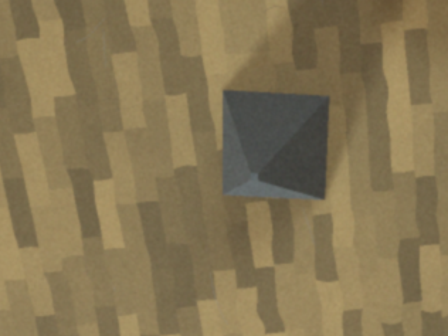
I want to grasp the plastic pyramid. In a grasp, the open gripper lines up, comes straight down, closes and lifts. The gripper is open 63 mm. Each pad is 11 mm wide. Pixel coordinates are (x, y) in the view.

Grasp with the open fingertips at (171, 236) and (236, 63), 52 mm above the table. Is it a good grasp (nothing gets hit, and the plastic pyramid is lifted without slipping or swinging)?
No.
